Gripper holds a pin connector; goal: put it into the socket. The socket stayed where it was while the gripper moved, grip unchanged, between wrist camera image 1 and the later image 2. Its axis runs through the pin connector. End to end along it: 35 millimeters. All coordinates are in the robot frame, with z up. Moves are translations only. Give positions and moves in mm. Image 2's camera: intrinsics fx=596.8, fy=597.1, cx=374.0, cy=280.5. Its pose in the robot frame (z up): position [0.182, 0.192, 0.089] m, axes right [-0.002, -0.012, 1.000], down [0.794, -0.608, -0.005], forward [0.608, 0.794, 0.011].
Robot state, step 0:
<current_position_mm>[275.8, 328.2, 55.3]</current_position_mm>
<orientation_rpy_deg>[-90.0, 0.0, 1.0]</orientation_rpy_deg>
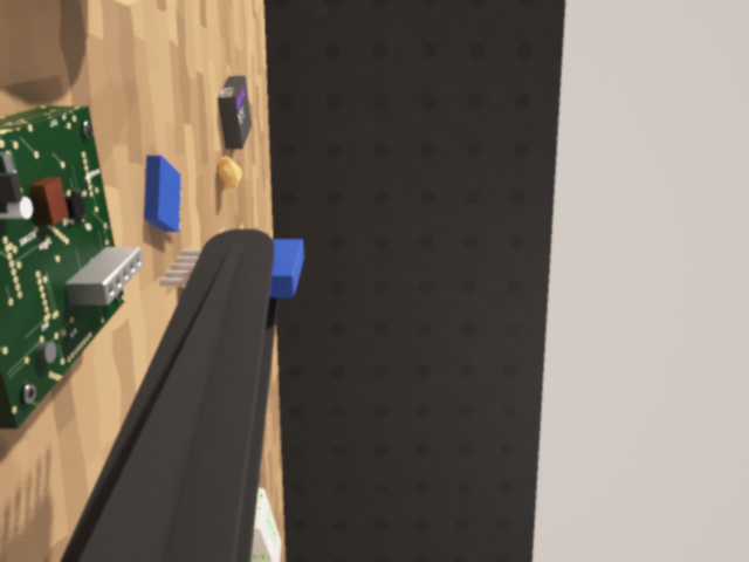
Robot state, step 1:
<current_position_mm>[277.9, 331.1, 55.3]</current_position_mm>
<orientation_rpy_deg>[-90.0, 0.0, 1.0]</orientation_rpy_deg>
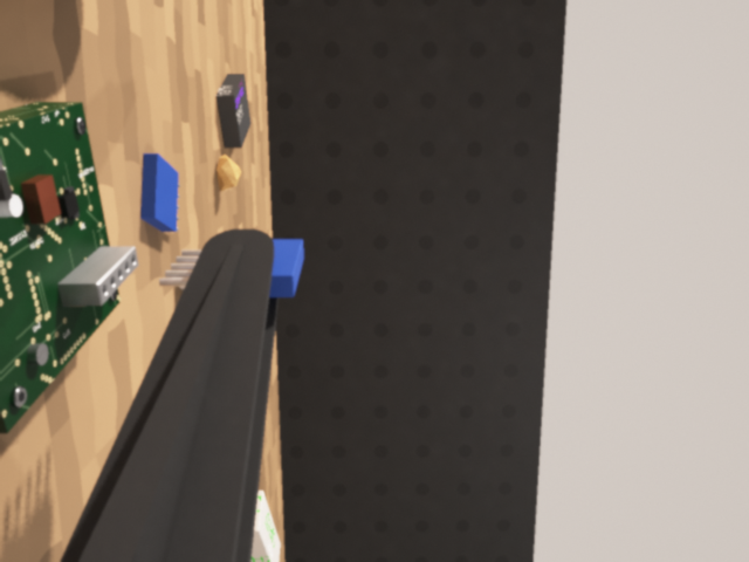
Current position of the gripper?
[277.9, 331.1, 55.3]

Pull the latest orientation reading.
[-90.0, 0.0, 1.0]

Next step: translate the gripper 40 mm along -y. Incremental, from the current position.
[0.0, -40.0, 0.0]

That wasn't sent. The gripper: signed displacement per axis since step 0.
[2.1, 2.9, 0.0]
